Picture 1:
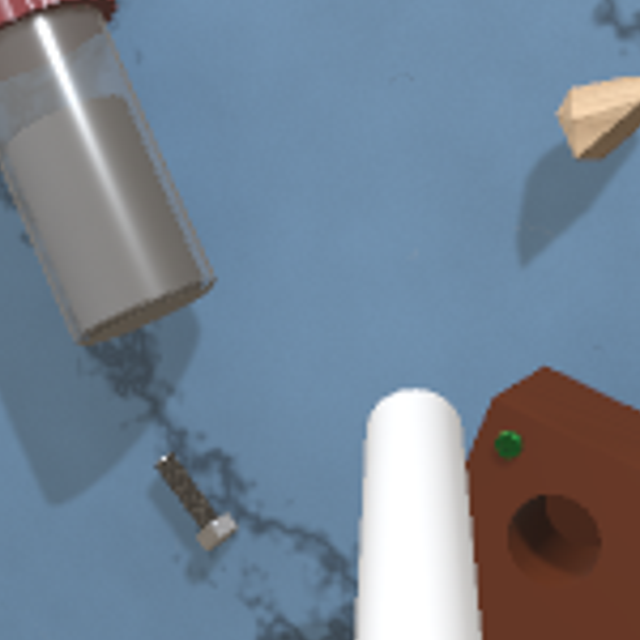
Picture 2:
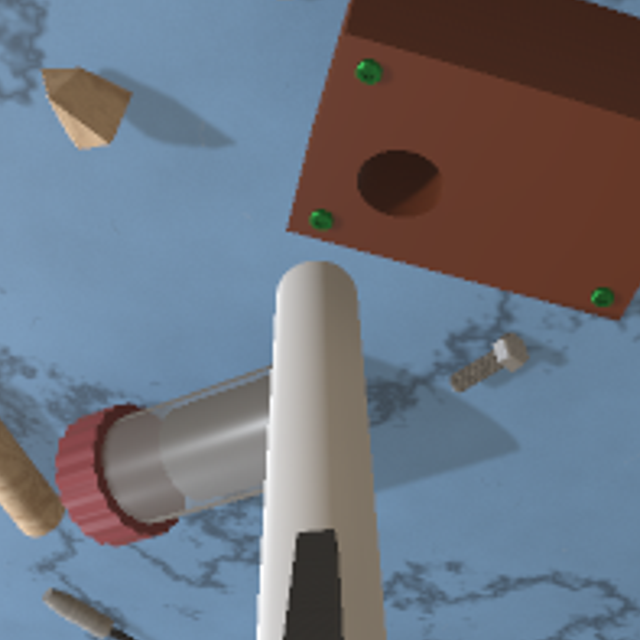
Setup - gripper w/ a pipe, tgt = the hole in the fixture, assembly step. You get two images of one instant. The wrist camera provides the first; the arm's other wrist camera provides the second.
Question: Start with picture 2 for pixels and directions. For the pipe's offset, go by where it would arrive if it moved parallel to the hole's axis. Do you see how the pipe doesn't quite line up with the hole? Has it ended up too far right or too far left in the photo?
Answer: It's ended up too far left.

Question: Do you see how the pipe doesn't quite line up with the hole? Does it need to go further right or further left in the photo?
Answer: It needs to go further right.

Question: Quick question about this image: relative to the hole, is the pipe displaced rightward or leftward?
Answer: It's displaced leftward.

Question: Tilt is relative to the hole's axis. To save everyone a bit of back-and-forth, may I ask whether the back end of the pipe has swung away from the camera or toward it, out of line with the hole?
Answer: Toward

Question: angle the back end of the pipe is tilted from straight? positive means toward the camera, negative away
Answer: +23°

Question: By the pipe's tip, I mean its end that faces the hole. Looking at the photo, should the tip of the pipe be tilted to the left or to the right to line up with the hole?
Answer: To the right.

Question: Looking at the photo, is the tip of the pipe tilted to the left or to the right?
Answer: To the left.

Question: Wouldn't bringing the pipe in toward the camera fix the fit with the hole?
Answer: Yes

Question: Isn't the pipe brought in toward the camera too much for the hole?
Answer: No
